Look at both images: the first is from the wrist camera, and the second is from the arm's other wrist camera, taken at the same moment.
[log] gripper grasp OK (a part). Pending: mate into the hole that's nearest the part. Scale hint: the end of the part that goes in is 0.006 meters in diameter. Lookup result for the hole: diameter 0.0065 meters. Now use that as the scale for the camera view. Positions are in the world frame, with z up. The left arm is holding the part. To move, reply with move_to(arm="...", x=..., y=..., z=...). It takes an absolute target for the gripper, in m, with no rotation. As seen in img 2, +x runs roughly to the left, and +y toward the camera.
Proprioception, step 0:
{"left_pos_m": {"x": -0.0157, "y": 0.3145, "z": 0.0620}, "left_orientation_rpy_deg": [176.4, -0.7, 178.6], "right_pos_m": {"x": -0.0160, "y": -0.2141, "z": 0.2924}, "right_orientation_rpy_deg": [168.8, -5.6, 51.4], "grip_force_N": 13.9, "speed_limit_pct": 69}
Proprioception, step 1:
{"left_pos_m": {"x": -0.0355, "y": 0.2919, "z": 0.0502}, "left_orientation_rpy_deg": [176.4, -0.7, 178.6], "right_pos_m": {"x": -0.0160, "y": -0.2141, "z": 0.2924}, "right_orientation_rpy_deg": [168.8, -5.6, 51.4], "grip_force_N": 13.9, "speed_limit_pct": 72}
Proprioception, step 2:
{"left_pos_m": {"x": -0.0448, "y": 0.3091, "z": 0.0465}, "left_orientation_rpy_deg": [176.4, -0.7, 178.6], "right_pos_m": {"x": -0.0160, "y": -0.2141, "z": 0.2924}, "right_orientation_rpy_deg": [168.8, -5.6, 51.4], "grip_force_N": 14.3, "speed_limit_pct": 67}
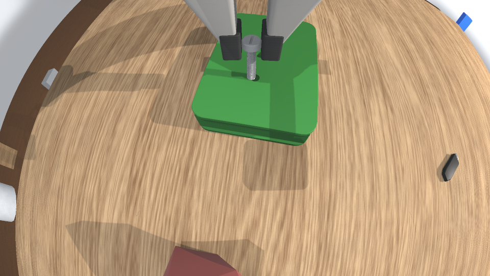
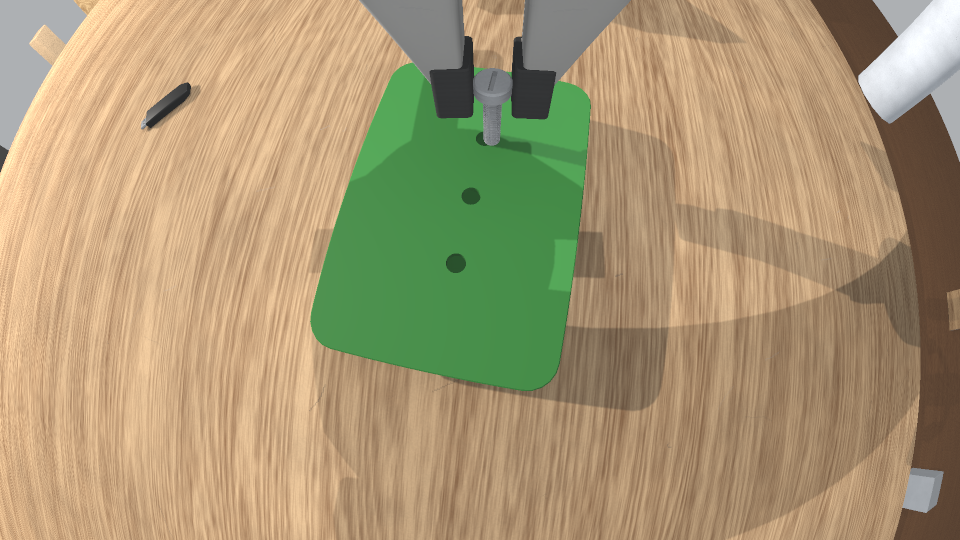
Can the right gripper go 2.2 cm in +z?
move_to(arm="right", x=-0.0160, y=-0.2141, z=0.3144)

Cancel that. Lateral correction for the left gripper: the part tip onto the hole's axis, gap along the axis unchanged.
move_to(arm="left", x=-0.0423, y=0.3086, z=0.0465)
